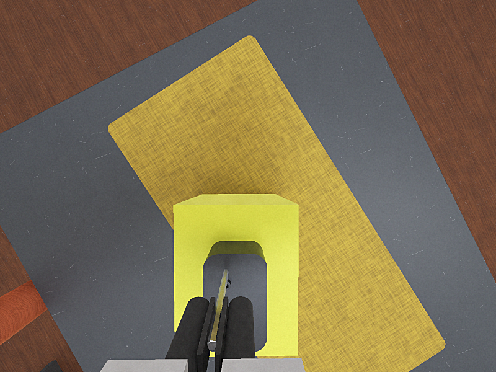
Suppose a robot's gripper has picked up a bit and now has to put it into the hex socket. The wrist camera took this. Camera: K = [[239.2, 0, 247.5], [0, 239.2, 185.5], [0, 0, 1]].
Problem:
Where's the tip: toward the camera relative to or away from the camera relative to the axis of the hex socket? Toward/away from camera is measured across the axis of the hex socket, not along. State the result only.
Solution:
toward
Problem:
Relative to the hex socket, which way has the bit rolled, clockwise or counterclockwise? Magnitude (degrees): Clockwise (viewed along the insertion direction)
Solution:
Can't tell exactly from this view: somewhere between 9° counterclockwise and 56° counterclockwise. I'd look again from closer, or from another side.
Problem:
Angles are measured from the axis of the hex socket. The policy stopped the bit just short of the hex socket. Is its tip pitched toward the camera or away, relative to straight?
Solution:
Its tip is pitched away from the camera.
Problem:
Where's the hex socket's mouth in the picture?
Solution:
(226,286)
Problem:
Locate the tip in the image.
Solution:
(226,271)
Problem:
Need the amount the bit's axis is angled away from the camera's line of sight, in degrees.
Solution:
15
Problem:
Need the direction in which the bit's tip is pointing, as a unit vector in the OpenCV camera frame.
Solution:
[-0.04, 0.08, 1.00]
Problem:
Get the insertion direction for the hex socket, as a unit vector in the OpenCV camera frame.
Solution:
[-0.02, -0.03, 1.00]
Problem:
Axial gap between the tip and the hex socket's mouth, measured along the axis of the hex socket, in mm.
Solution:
1.1 mm
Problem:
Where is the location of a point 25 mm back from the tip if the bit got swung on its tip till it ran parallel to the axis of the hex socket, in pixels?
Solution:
(222,291)
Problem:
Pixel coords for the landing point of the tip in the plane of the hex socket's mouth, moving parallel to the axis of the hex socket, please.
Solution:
(226,270)
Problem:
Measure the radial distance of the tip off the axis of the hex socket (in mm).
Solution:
9.3
